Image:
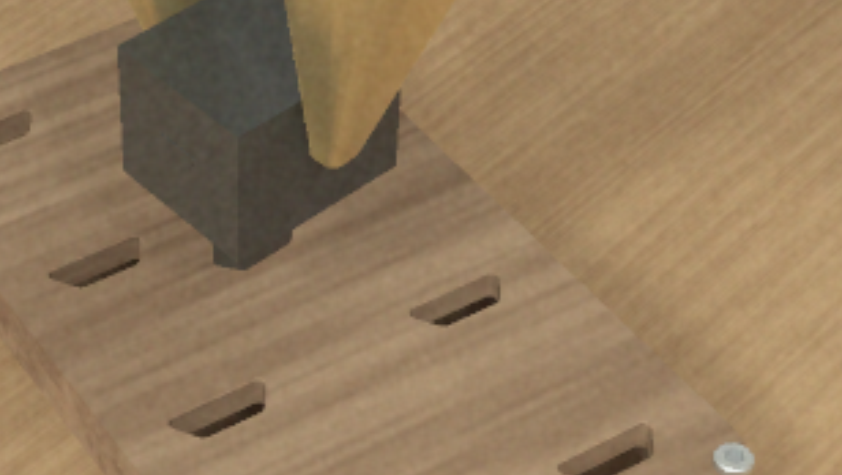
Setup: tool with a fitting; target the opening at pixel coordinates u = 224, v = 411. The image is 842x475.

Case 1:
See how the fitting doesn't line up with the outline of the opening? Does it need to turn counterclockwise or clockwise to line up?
clockwise
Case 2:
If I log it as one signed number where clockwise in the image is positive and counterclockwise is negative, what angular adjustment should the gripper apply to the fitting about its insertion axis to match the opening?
9°
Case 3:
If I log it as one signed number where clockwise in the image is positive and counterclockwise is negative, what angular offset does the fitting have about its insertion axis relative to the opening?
-9°
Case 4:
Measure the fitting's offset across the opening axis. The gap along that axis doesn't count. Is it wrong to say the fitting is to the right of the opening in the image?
No
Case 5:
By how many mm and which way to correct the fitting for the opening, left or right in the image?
6.8 mm left
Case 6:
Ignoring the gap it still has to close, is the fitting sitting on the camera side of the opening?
No
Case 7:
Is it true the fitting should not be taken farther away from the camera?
Yes
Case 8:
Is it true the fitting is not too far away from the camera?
No
